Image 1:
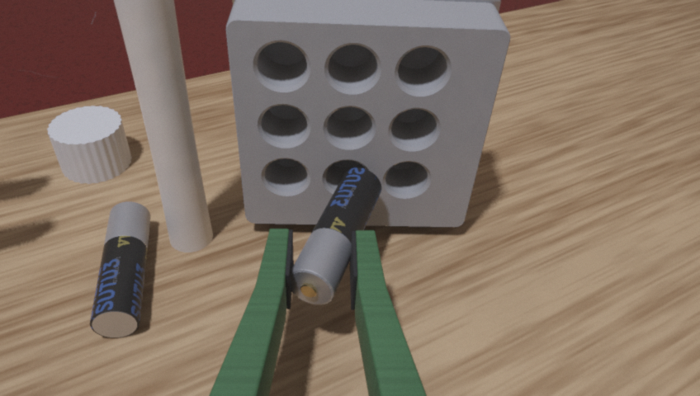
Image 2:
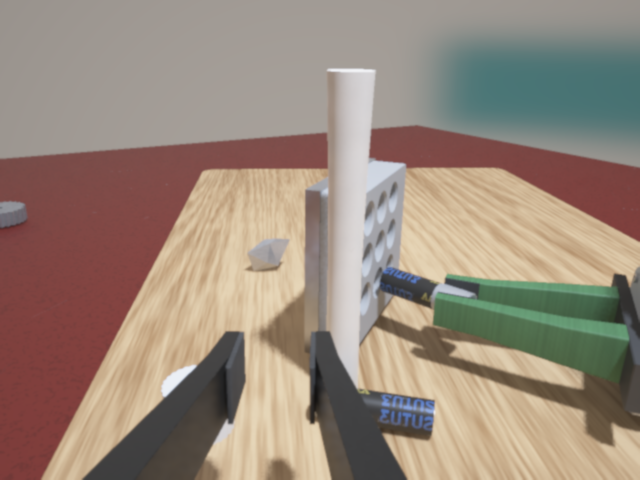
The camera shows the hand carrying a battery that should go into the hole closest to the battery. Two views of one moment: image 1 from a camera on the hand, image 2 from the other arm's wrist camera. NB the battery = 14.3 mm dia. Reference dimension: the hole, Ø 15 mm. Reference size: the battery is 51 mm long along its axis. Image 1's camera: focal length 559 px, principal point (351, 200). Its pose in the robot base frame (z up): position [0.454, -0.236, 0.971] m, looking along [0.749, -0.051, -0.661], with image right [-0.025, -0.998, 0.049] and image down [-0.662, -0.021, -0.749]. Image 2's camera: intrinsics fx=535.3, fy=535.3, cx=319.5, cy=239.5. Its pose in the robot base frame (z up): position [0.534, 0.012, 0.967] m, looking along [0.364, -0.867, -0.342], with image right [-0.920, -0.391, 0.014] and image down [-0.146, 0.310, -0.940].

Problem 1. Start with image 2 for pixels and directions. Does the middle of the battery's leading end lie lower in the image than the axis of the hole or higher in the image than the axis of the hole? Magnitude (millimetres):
higher, 2.7 mm

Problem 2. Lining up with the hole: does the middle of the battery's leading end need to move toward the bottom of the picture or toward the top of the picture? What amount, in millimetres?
down, 2.7 mm

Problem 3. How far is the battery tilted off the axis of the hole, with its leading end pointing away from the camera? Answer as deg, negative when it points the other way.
+18

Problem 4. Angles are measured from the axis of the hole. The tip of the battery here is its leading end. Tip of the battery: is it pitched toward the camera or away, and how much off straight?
Away, 18°

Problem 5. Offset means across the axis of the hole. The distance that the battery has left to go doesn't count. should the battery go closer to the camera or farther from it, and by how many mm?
closer to the camera, 4.6 mm

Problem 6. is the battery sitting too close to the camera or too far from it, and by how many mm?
too far from the camera, 4.6 mm

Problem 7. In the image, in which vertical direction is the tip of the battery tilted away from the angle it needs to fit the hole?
Up

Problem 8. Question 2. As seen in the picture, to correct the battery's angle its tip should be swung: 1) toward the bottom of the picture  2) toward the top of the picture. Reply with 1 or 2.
1

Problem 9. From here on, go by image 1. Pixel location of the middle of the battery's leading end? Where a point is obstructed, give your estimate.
(362, 184)

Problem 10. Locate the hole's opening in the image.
(346, 178)

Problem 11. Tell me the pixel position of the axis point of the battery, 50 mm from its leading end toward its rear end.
(309, 288)

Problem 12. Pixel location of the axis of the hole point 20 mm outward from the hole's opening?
(347, 217)

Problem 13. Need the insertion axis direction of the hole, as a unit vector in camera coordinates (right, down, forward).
[-0.02, -0.66, 0.75]

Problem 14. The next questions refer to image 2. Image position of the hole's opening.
(378, 282)

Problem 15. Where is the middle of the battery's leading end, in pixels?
(386, 279)

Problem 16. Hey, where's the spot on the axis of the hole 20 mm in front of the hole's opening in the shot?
(414, 289)

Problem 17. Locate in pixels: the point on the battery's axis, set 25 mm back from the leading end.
(426, 292)

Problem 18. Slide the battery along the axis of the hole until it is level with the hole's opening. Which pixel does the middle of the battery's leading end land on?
(381, 278)

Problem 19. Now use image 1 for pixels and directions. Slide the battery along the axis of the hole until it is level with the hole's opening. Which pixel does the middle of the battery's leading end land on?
(361, 178)
